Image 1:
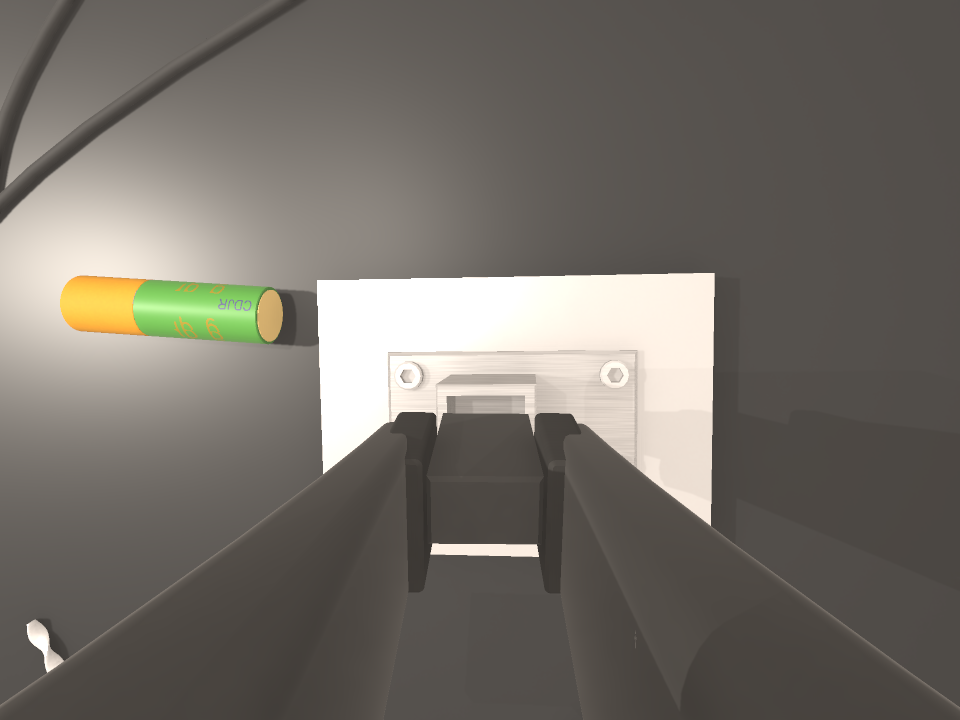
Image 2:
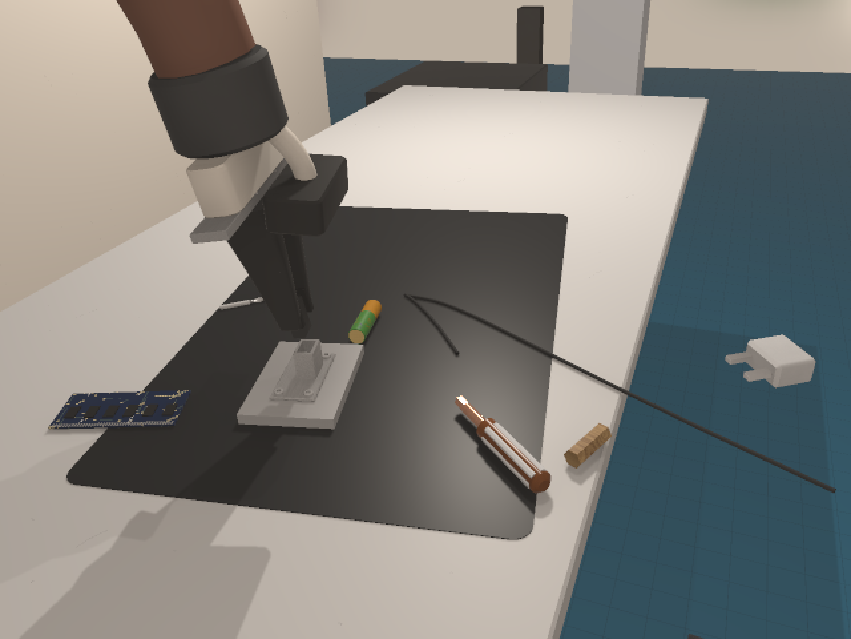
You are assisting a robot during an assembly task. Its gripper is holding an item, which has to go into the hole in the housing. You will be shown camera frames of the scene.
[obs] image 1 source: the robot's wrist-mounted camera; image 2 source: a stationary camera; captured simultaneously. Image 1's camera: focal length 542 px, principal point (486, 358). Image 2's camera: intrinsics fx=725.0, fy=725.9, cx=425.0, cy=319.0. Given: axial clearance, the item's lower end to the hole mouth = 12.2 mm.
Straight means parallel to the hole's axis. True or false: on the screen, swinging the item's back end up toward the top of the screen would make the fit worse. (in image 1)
False
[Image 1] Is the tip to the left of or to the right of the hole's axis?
Right
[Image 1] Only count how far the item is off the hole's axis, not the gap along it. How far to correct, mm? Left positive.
0.9 mm
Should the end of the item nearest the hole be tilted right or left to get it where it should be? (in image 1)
right
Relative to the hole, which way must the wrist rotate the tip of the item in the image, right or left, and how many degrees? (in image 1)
Right, 5 degrees
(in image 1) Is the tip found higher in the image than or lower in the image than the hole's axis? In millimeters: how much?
0.7 mm lower
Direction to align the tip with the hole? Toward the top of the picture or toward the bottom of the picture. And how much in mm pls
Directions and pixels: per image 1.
0.7 mm up
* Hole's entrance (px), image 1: (485, 421)
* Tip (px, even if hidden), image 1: (485, 438)
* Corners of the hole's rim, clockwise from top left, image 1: (446, 395), (525, 395), (525, 446), (447, 446)
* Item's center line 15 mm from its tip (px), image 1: (485, 473)
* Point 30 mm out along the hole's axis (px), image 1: (468, 459)
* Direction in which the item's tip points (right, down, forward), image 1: [0.00, -0.20, 0.98]
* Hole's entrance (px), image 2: (306, 346)
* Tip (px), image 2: (302, 332)
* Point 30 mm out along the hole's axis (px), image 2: (300, 310)
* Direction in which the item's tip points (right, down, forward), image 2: [0.19, 0.82, 0.54]
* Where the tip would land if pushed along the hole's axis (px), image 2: (305, 347)
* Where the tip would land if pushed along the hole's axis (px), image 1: (490, 424)
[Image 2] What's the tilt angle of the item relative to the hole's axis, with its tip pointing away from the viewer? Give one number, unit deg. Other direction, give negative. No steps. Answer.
1
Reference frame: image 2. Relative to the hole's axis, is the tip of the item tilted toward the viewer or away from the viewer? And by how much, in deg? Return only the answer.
1° away
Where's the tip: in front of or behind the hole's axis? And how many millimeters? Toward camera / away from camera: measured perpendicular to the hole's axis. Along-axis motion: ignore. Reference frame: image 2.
0.6 mm in front
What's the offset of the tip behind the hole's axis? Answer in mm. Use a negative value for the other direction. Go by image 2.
-0.6
